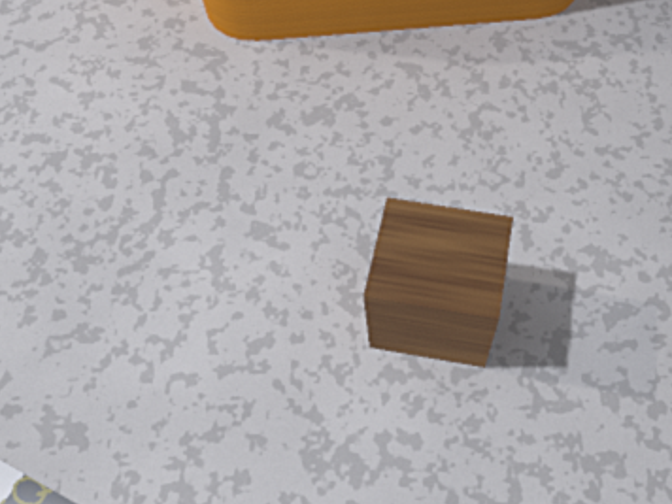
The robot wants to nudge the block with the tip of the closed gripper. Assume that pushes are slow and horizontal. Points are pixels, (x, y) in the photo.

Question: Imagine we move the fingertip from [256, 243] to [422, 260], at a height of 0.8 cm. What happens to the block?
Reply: It slides, and turns clockwise by about 25° (seen from above).
